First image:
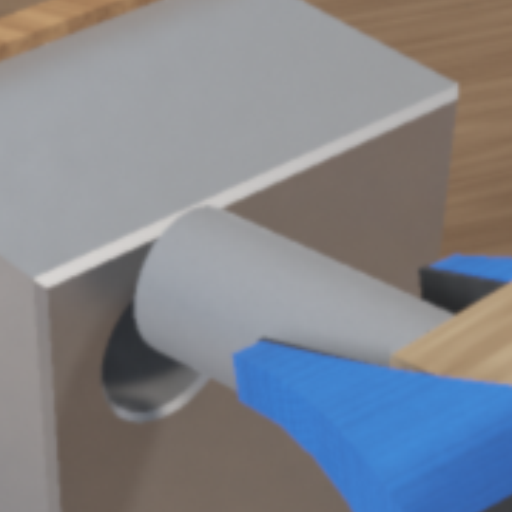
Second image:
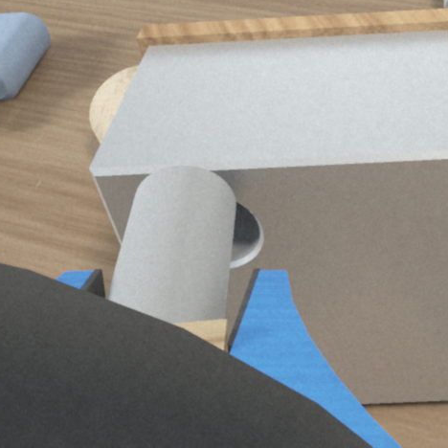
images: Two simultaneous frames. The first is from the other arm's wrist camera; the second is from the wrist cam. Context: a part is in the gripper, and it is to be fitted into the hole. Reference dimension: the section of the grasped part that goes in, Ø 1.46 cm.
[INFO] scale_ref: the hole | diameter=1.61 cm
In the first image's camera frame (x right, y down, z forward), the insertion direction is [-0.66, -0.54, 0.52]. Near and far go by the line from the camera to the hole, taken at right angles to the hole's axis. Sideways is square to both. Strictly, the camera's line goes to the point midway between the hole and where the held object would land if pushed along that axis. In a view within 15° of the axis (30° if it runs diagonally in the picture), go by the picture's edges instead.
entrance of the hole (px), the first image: (169, 344)
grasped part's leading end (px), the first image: (188, 279)
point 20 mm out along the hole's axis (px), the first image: (305, 441)
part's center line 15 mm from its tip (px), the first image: (308, 337)
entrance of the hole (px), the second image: (208, 233)
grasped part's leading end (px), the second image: (186, 204)
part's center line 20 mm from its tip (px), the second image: (166, 307)
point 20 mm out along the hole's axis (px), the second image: (180, 337)
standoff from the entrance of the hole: 3.6 mm
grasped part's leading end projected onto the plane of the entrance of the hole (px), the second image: (191, 187)
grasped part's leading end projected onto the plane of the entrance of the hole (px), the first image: (164, 262)

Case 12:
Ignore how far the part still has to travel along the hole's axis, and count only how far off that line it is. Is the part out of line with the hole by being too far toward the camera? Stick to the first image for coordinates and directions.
Yes

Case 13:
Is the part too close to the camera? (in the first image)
Yes.

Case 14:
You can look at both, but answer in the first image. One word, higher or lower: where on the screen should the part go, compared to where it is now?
lower

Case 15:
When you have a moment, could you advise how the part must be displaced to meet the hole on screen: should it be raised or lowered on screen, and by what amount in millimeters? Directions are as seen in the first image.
Lowered, 6.3 mm

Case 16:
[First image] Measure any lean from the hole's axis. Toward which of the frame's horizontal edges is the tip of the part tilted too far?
Toward the bottom edge

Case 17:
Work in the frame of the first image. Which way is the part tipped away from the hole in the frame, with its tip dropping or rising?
dropping

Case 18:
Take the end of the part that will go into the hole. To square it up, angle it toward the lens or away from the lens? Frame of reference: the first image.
Away from the lens

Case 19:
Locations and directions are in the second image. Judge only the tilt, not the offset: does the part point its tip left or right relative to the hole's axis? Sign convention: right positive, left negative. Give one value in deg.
-5

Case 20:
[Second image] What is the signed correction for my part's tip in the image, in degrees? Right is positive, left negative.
5°
